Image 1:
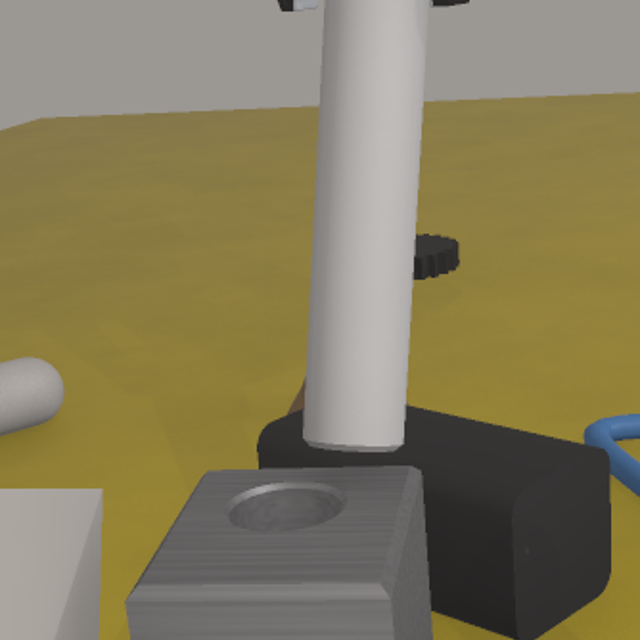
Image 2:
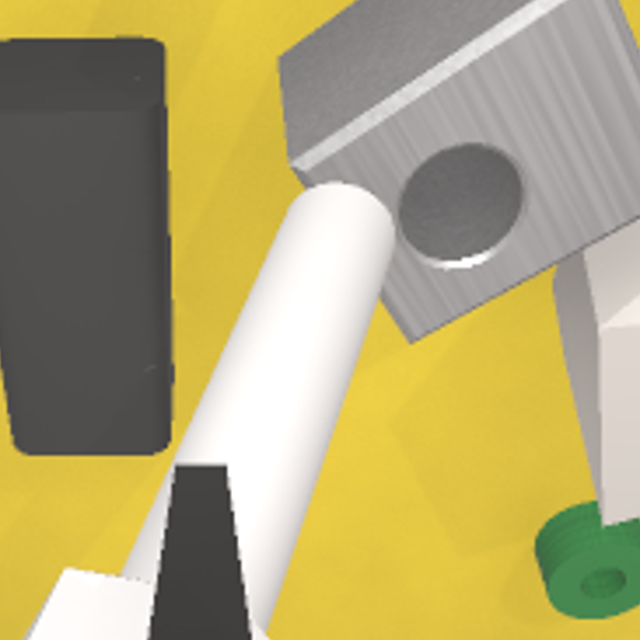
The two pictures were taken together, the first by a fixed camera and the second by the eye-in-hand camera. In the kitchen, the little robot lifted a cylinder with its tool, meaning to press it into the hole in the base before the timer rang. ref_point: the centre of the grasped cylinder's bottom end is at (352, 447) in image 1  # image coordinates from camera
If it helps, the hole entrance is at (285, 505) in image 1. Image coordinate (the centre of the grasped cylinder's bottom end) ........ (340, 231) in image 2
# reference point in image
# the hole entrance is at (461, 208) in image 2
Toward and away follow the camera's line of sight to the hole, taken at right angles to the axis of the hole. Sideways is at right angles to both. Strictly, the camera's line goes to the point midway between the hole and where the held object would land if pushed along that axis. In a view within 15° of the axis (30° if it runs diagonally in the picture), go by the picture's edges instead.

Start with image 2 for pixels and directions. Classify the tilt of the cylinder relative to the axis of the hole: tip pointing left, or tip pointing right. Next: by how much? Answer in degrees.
right, 17°
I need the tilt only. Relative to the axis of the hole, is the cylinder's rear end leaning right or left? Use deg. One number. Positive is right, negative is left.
-17
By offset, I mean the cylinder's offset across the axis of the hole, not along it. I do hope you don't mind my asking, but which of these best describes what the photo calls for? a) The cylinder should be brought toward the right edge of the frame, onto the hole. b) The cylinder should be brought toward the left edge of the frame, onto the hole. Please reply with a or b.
a
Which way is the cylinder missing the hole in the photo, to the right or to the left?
It's missing it to the left.
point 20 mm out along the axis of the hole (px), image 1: (272, 387)
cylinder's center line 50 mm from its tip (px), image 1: (369, 145)
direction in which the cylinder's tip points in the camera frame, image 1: [-0.05, 0.99, 0.11]
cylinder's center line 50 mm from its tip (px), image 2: (252, 452)
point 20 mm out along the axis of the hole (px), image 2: (484, 276)
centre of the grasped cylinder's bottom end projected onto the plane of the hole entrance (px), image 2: (338, 220)
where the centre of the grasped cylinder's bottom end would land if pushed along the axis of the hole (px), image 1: (354, 467)
